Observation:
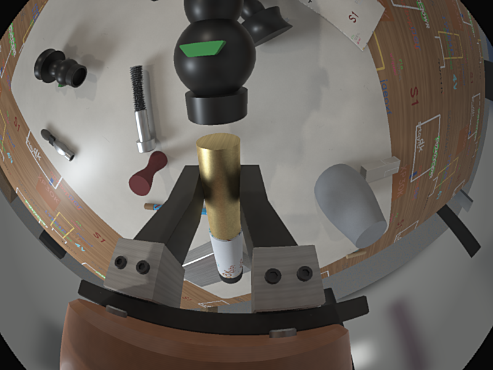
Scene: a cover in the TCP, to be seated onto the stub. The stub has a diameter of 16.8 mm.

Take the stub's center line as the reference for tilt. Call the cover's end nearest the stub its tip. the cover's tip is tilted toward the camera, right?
no

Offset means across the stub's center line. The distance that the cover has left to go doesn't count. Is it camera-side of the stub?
No.

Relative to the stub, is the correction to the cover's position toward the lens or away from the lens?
Toward the lens

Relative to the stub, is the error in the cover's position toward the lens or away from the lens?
Away from the lens
